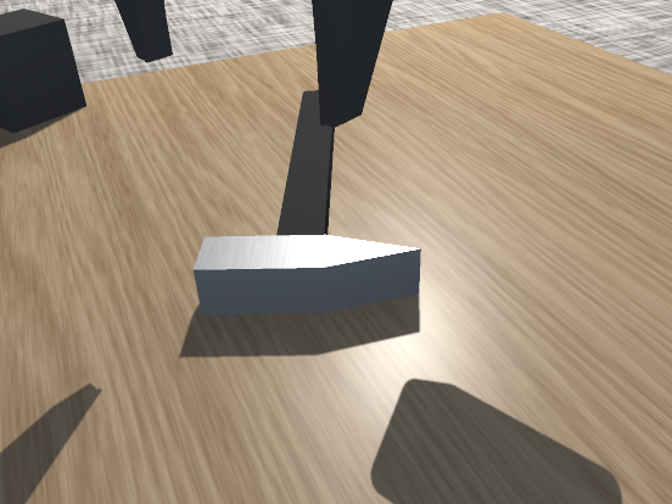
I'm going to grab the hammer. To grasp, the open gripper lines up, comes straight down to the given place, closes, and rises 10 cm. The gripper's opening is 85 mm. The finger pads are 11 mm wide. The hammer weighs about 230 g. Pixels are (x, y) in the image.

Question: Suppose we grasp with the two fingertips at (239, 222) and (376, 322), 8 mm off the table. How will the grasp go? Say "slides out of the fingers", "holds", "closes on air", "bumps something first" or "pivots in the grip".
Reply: holds
